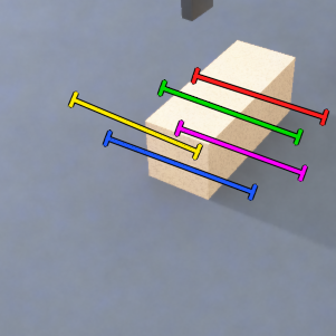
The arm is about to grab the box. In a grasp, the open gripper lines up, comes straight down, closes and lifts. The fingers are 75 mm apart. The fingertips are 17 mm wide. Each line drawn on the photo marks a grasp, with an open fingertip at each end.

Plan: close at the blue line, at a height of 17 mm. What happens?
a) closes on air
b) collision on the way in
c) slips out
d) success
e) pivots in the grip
d
